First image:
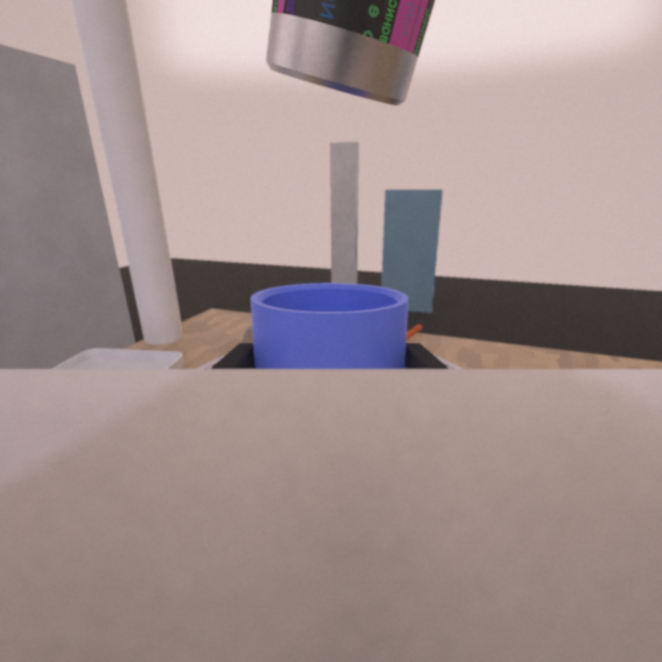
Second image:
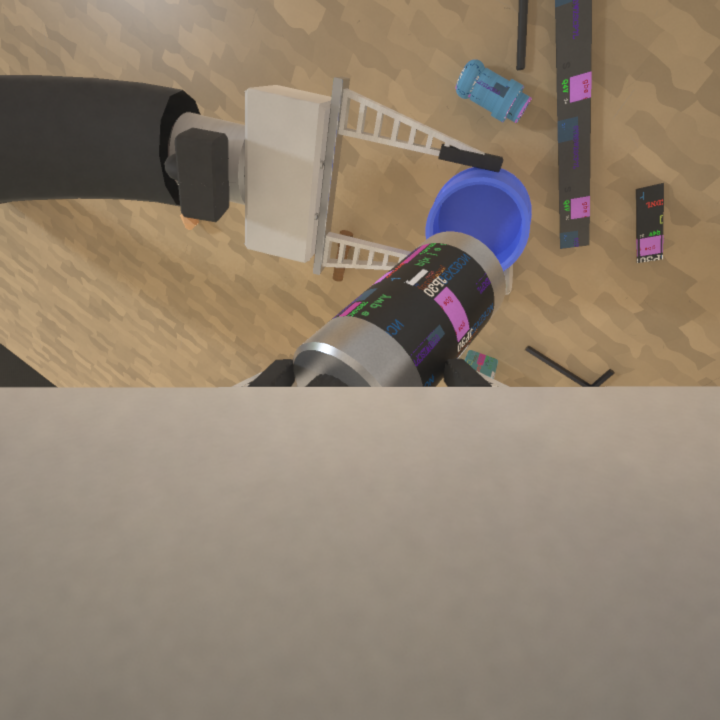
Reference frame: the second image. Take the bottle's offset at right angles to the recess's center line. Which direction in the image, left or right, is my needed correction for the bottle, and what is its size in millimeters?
Right, 1.5 mm
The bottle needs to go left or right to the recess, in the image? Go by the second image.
Right
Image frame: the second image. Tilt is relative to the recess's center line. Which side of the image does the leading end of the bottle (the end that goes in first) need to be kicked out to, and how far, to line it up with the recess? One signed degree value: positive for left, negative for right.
17°
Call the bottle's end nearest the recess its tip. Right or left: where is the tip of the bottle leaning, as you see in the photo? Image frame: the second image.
right
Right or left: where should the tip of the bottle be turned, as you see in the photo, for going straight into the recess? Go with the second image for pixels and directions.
left
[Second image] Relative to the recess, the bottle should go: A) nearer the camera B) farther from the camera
A
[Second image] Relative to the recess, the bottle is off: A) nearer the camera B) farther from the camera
B
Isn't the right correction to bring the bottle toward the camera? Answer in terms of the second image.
Yes
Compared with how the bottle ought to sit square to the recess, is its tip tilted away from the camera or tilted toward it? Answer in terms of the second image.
Toward it
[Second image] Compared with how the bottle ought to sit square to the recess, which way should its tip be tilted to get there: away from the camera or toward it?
Away from the camera
